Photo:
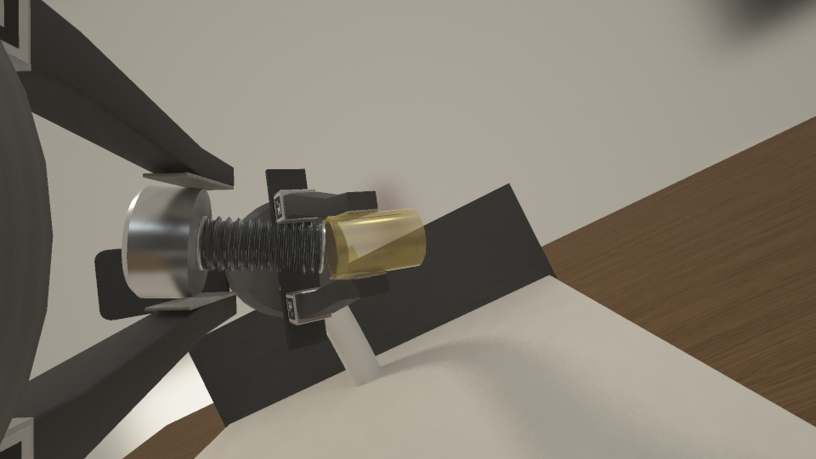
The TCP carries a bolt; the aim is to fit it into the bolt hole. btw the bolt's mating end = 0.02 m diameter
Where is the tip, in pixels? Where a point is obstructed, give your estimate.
[323, 248]

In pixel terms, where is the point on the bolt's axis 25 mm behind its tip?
[253, 245]

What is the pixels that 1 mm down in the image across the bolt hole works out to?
2.7

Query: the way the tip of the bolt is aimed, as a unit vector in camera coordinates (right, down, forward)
[0.95, 0.06, 0.30]

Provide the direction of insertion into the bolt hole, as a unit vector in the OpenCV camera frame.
[0.91, -0.11, 0.39]

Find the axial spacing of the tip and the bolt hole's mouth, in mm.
1.9

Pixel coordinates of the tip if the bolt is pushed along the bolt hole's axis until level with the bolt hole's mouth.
[328, 247]

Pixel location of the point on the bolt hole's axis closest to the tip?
[325, 248]

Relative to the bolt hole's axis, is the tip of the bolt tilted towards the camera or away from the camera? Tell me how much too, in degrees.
5.0° towards

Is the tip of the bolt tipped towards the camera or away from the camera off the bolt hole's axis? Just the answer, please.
Towards

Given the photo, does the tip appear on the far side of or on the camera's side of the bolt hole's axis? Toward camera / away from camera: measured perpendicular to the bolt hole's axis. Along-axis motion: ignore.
Far side

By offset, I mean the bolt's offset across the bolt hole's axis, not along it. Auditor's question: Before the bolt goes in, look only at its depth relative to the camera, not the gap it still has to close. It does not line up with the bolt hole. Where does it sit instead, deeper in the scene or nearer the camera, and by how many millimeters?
Deeper in the scene, 3.6 mm

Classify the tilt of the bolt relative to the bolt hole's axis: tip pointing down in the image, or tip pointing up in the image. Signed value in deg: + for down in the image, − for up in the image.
10.1

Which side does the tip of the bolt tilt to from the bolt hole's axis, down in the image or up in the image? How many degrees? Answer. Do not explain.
10.1° down
